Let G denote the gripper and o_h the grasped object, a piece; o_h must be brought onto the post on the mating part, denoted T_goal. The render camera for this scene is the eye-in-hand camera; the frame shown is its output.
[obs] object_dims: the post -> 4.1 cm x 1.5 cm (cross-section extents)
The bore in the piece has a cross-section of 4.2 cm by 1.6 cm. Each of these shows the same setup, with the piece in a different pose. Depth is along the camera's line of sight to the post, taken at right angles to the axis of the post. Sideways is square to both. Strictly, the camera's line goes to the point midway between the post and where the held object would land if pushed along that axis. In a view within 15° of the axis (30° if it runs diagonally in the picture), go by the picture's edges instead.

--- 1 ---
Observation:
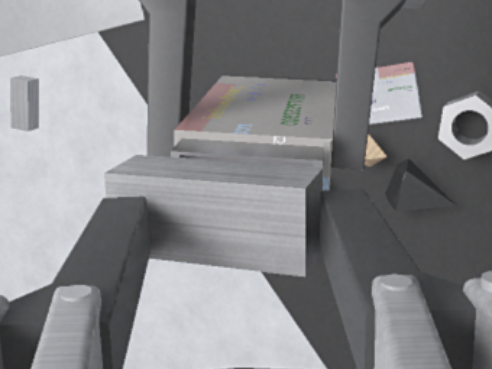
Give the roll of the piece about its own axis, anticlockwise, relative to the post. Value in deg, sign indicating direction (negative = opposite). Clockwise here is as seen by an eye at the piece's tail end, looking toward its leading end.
+3
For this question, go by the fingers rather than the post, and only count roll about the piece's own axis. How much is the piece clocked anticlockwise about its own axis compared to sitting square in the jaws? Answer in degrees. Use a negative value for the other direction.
0
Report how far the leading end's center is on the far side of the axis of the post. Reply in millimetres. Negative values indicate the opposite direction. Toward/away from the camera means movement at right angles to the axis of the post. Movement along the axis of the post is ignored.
-5.2
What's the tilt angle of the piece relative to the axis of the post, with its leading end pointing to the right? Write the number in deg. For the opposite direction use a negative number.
+11
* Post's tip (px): (245, 182)
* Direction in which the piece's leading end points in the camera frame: [0.33, -0.28, 0.90]

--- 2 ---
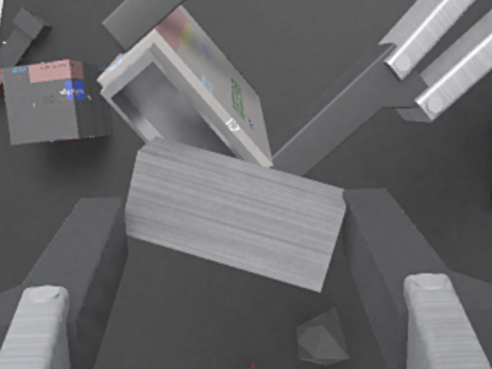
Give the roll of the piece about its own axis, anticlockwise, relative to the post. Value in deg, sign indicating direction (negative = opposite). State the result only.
+36
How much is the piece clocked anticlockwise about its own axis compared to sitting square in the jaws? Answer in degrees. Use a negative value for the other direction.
-16
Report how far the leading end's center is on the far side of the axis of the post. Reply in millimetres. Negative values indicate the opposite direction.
+12.5
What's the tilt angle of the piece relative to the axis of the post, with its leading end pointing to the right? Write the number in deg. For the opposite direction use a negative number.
+10
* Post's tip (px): (183, 138)
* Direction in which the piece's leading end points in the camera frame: [0.15, -0.25, 0.96]

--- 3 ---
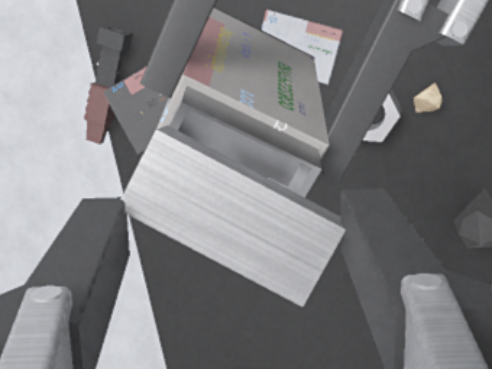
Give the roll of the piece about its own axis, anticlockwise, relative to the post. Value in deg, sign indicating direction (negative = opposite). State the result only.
-1
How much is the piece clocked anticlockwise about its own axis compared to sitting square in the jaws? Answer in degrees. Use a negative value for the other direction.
-30
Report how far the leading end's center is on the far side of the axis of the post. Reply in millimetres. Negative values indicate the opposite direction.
+0.2
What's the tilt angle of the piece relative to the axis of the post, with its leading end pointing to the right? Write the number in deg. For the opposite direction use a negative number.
+3
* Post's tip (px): (239, 159)
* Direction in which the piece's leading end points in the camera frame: [0.06, -0.12, 0.99]

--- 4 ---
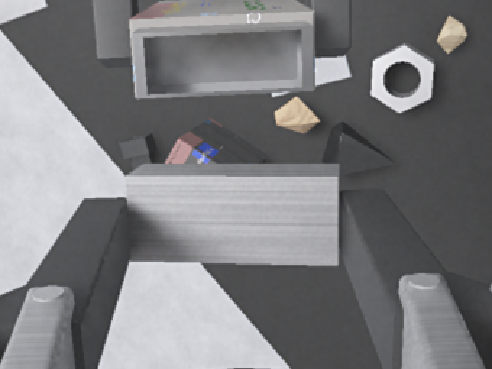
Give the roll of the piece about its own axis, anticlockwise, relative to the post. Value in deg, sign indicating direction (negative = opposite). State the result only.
-1
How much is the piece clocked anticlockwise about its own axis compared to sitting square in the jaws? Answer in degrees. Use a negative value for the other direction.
0
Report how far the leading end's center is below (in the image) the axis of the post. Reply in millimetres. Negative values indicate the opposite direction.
+31.8
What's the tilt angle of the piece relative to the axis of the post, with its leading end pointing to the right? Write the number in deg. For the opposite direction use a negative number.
+9
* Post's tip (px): (223, 62)
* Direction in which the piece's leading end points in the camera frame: [0.15, -0.19, 0.97]

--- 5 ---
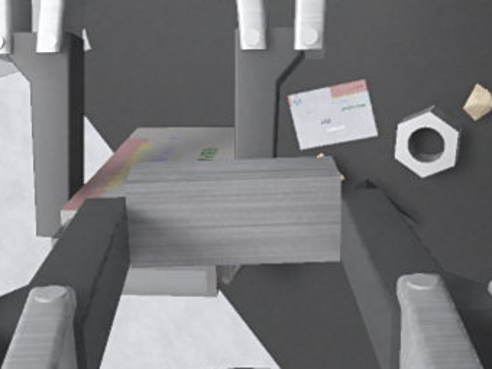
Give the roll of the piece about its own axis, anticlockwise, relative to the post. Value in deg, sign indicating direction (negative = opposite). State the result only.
0
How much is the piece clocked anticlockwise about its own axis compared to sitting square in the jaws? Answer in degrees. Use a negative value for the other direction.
0
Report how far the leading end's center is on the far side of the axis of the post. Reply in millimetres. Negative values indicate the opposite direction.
-29.1
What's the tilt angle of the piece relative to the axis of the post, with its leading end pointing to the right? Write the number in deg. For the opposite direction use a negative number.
-6
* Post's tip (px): (133, 268)
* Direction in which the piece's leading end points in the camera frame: [-0.01, -0.30, 0.95]

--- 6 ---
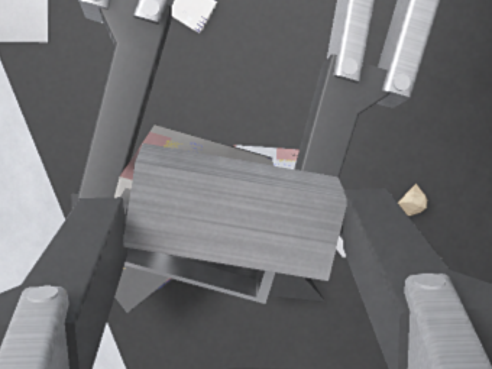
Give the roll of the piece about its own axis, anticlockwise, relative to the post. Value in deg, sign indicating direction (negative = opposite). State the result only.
+6
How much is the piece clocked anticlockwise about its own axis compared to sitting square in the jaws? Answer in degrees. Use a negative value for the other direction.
-12
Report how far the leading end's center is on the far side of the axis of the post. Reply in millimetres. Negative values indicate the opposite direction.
-15.3
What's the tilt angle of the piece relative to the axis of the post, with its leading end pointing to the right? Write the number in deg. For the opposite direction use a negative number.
-1
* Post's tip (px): (192, 253)
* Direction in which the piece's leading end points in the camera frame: [-0.01, -0.30, 0.95]

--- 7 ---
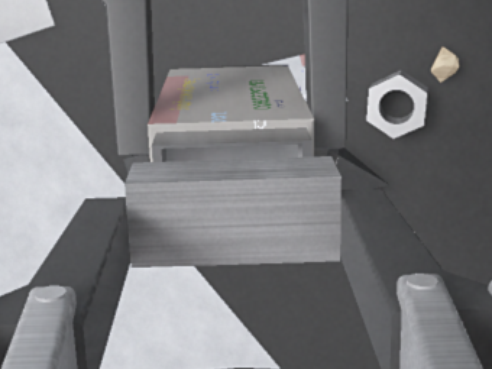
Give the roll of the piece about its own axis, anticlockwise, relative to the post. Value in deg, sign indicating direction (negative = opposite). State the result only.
0
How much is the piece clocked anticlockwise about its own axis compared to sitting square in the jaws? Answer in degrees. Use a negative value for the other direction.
0
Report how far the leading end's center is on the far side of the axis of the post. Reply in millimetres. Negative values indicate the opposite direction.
0.0
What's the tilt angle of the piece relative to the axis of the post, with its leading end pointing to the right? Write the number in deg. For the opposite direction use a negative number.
0
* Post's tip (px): (232, 171)
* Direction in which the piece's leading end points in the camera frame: [-0.01, -0.30, 0.95]

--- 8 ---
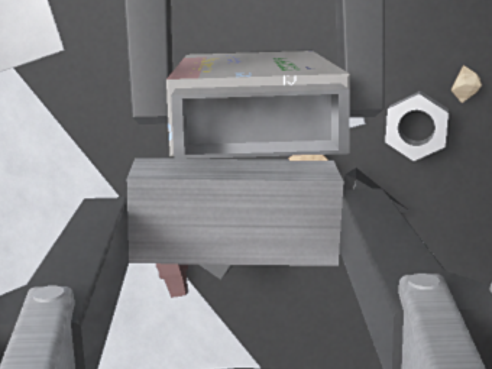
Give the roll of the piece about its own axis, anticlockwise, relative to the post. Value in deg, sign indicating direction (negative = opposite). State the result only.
-3
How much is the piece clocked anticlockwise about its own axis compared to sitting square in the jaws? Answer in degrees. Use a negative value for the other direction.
-3
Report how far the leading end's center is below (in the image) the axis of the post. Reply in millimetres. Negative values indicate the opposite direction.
+16.6
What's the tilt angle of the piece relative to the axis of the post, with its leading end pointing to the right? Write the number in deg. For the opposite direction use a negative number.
0
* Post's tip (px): (261, 124)
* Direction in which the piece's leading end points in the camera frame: [-0.01, -0.30, 0.95]
